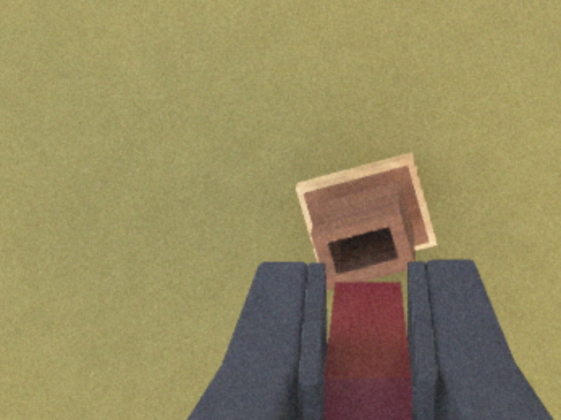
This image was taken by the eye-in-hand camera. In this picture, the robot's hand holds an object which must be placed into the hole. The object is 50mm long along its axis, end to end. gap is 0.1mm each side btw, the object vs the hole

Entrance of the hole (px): (363, 251)
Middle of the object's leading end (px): (368, 298)
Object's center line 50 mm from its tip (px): (368, 400)
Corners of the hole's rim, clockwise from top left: (327, 243), (389, 226), (398, 258), (337, 275)
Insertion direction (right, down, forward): [0.04, -0.19, 0.98]
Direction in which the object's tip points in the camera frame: [0.01, -0.09, 1.00]
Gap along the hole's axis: 12 mm
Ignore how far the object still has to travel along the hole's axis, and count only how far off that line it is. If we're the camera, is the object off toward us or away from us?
away from us
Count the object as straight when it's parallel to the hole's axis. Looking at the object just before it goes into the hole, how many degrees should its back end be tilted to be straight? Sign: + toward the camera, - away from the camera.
-5°
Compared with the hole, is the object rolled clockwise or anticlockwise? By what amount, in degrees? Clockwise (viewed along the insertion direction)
Clockwise, 15°
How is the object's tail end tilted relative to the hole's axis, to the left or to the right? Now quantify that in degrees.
Right, 1°
